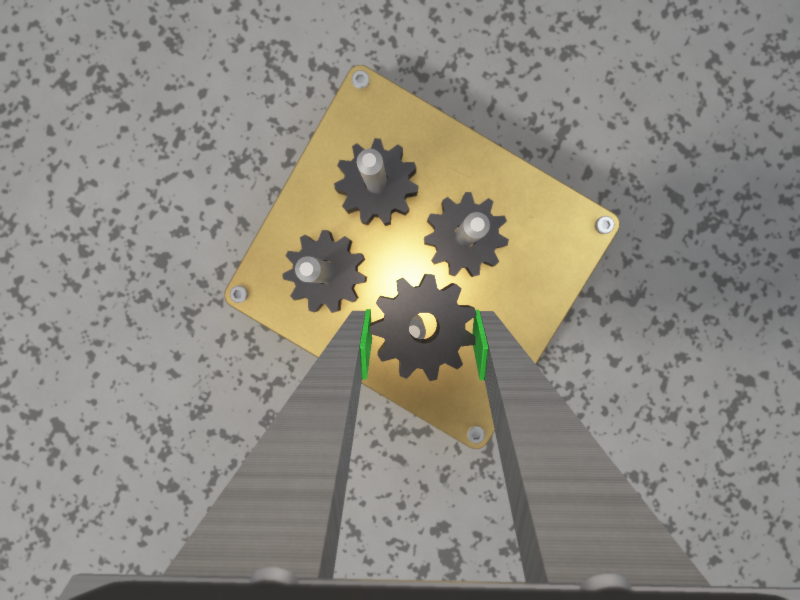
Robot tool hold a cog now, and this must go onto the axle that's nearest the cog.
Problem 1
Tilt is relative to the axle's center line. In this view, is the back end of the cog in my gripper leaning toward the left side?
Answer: No
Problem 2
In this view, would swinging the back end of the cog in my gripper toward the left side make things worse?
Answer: No
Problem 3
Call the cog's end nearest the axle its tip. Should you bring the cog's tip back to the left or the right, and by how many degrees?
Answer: The right, 4°
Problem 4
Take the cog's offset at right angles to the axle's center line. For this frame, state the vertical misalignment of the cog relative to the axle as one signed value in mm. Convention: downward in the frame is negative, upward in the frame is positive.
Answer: +2.4 mm
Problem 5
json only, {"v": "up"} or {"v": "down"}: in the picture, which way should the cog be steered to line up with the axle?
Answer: {"v": "down"}
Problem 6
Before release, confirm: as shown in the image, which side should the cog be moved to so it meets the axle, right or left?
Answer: Left
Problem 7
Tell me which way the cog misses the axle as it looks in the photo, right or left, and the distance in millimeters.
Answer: Right, 2.4 millimeters
